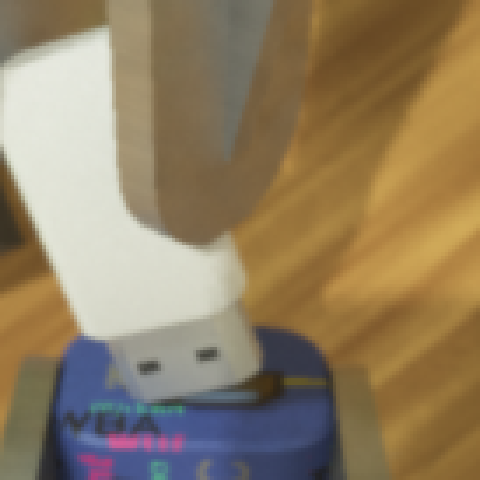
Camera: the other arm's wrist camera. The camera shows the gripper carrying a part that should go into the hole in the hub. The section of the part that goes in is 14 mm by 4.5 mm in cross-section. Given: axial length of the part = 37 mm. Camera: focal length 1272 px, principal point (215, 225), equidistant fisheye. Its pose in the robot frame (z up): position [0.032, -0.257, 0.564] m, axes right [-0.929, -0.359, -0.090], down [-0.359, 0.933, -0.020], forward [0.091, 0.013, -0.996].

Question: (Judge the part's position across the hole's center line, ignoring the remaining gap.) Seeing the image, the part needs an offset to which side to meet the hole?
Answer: The right
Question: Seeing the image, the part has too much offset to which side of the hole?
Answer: The left
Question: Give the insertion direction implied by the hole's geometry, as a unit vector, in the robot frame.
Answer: [-0.26, 0.86, -0.44]
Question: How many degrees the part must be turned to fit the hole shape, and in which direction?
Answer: 8° counterclockwise
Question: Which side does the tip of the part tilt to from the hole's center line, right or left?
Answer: Right
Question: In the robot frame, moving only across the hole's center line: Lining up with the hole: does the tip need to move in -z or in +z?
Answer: -z
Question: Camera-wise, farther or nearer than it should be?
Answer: Nearer
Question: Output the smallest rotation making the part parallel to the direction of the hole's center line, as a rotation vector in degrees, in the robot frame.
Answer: [4, -8, -18]
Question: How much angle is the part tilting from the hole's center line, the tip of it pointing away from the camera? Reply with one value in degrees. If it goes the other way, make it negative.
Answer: 0
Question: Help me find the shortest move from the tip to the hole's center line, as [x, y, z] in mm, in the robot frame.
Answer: [-0.2, -1.5, -2.7]
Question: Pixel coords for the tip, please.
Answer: (195, 383)
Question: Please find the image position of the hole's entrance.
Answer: (204, 388)
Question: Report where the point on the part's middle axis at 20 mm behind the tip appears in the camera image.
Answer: (126, 212)
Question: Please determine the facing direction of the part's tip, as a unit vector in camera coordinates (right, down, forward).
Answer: [0.32, 0.86, 0.40]
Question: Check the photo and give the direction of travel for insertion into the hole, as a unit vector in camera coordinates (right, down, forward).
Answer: [-0.03, 0.90, 0.43]
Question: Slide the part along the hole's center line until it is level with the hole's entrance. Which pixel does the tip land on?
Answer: (194, 403)
